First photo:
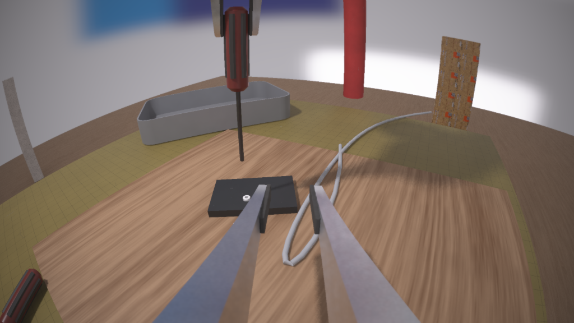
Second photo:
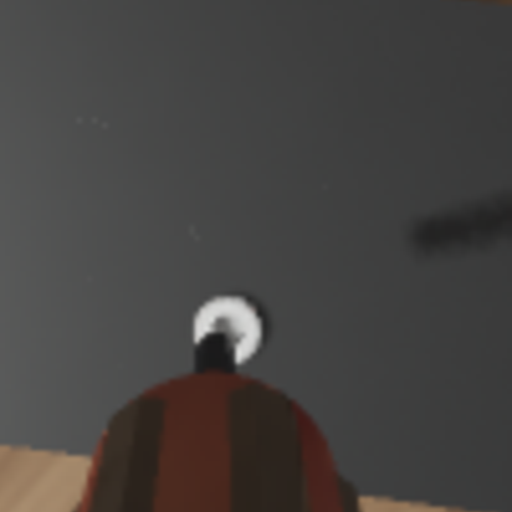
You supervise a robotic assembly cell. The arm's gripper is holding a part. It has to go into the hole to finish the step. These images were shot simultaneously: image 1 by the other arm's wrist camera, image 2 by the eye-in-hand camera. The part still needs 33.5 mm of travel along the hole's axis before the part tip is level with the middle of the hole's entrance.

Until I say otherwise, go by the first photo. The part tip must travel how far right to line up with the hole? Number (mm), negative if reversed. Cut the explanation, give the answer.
0

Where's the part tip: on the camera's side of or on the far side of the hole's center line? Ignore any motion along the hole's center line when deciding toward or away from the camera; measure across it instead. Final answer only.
far side

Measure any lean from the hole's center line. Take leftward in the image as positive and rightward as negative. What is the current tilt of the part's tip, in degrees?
2°

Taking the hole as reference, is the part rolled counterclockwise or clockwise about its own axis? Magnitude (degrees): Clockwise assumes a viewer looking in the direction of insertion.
Can't tell exactly from this view: probably between 15° clockwise and 19° counterclockwise. A closer look or another angle would help.

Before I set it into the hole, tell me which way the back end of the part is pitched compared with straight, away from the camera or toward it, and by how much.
Toward the camera by 2°

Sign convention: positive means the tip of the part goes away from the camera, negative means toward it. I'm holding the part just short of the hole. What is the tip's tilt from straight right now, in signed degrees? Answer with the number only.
2
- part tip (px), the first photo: x=242, y=160
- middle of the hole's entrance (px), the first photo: x=246, y=197
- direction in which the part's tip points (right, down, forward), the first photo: [-0.02, 0.87, 0.49]
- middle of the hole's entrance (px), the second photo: x=227, y=331
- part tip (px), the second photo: x=215, y=348
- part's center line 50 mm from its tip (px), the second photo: x=213, y=466
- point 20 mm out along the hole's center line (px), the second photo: x=218, y=358
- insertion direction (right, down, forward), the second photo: [0.05, -0.11, 0.99]
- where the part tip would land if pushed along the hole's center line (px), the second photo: x=231, y=305
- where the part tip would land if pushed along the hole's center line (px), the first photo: x=246, y=195

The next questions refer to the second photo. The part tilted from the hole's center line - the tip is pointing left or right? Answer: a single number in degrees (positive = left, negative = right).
2

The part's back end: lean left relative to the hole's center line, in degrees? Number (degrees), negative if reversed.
-2
